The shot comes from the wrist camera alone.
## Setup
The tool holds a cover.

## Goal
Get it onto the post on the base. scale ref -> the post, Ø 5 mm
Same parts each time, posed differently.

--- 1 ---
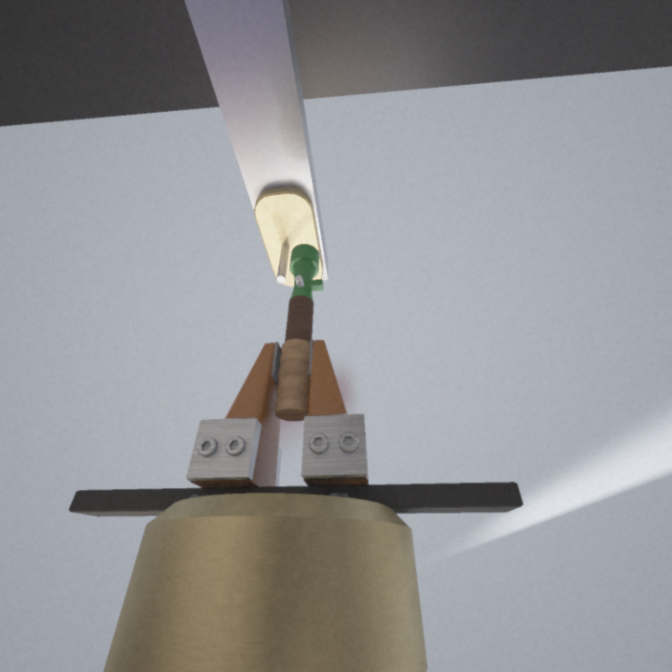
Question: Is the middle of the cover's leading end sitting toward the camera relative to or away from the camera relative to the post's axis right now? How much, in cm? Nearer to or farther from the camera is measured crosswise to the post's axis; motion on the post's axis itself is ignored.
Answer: Toward, 2.4 cm
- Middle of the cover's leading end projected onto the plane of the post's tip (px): (306, 245)

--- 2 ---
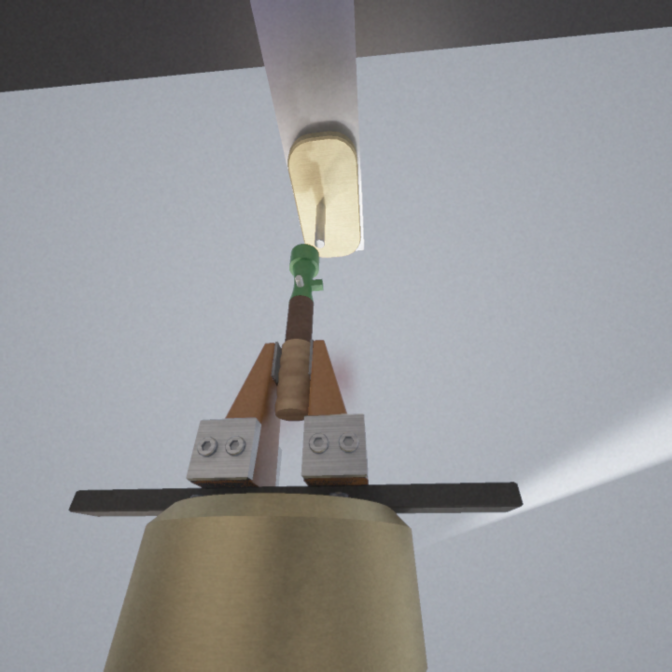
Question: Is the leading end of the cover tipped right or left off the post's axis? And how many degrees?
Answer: 0.0°
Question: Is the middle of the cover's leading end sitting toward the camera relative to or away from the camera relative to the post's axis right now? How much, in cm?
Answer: Away, 0.7 cm
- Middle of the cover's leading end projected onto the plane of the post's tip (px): (305, 254)

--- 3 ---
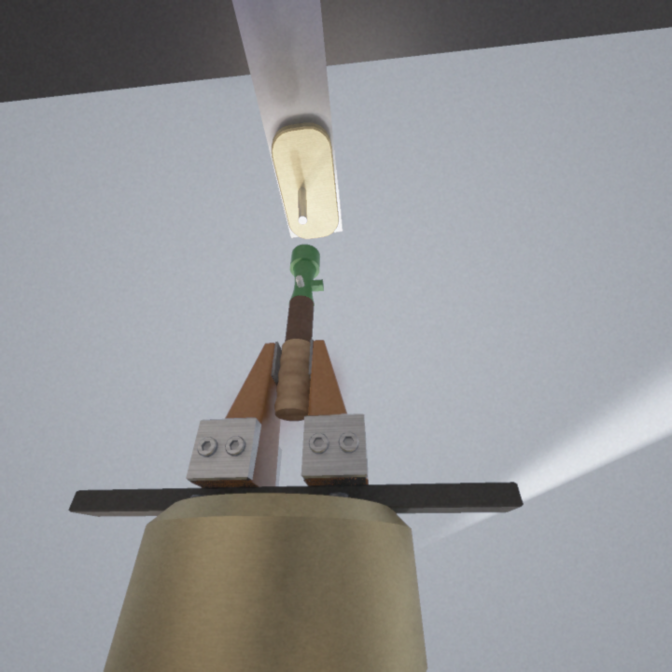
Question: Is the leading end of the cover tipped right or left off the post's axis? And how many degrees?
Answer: Right, 4.2°
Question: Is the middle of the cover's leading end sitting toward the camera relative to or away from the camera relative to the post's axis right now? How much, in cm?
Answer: 0.0 cm
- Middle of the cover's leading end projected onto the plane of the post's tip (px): (305, 220)

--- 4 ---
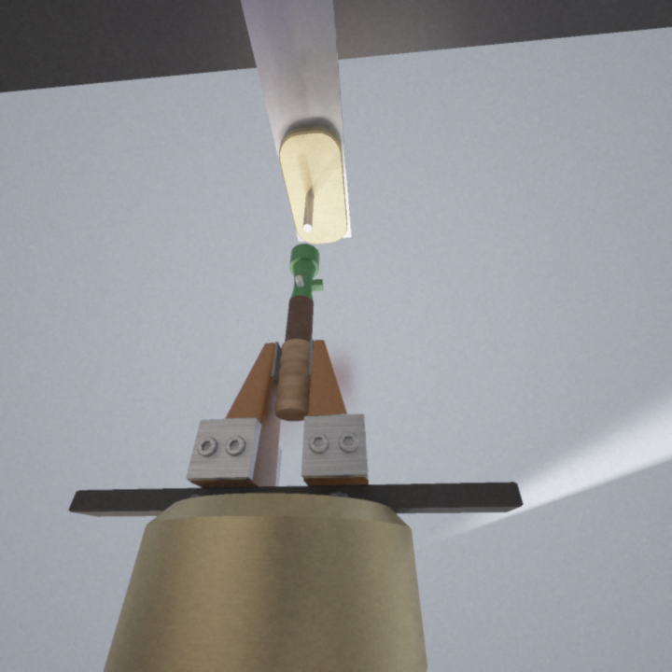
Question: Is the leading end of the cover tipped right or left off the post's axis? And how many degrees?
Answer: 0.0°
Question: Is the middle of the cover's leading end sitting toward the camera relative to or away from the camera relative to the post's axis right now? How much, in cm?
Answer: 0.0 cm
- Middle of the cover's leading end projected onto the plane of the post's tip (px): (307, 228)

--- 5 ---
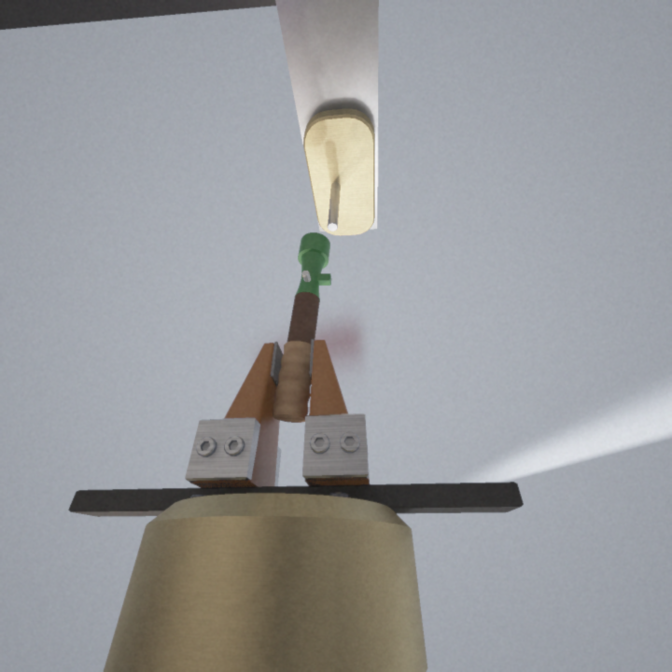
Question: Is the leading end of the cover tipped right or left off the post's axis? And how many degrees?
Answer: Right, 1.7°
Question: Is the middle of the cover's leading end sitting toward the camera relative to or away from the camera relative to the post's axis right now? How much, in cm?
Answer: Away, 0.2 cm
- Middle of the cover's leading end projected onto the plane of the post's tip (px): (317, 228)

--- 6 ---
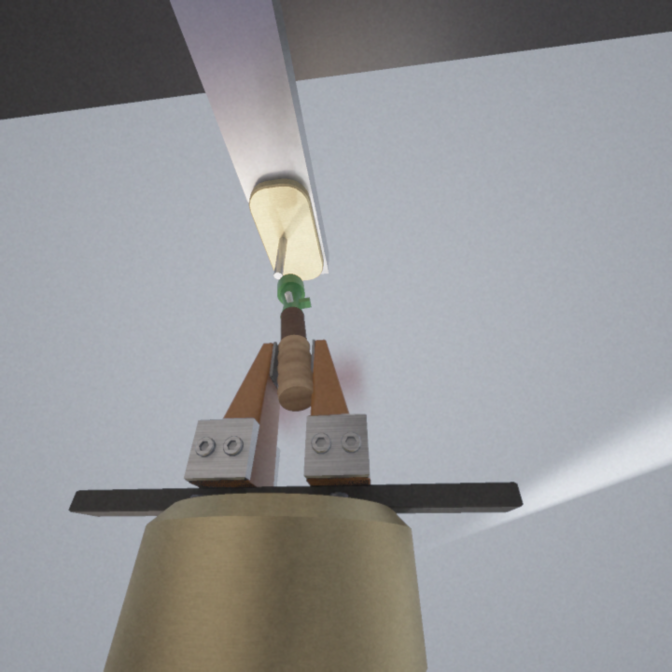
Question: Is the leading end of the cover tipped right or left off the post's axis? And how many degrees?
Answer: Left, 3.6°
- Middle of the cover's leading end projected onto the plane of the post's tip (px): (291, 276)

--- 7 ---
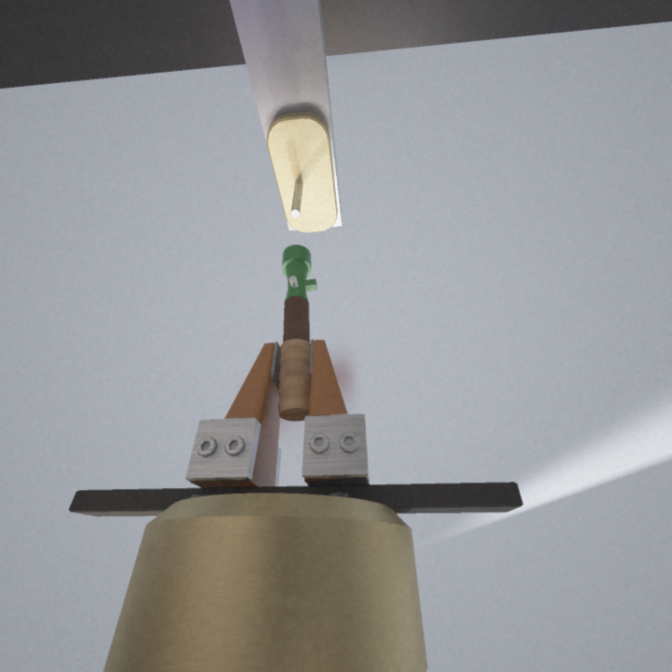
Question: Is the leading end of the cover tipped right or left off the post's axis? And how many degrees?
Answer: Left, 3.6°
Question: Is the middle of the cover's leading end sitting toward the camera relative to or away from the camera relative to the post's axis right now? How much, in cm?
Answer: Away, 0.4 cm
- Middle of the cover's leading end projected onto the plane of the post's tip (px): (300, 221)
